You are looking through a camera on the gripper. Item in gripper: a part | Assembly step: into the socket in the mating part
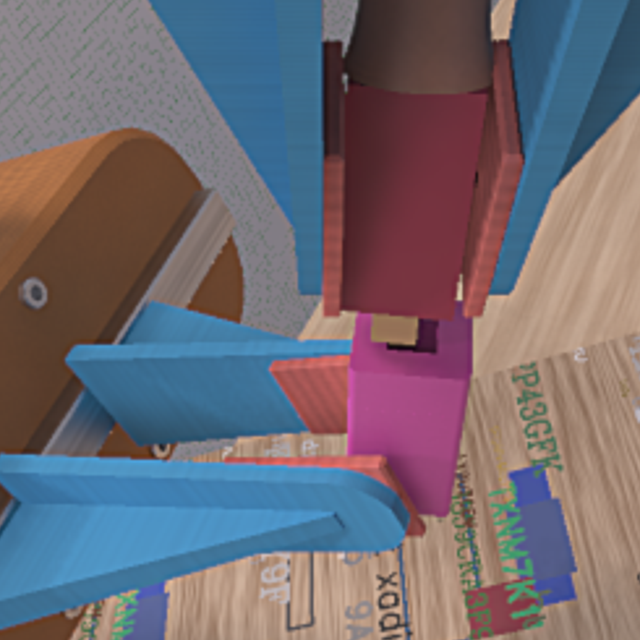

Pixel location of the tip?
(394, 329)

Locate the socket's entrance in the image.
(413, 334)

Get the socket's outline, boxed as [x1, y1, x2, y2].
[386, 316, 439, 353]

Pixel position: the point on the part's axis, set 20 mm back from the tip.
(409, 172)

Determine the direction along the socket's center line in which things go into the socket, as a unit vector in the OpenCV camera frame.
[0.01, 0.68, 0.73]

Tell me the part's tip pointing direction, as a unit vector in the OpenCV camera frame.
[-0.01, 0.68, 0.73]

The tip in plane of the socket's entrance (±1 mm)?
Yes

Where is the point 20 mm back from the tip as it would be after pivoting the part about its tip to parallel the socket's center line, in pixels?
(405, 171)

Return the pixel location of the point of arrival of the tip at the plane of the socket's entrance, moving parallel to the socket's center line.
(394, 332)

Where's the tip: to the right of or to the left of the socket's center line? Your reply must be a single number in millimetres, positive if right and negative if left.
-2.1

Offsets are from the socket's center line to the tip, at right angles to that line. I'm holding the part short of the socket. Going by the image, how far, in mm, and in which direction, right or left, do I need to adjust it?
2.1 mm, right
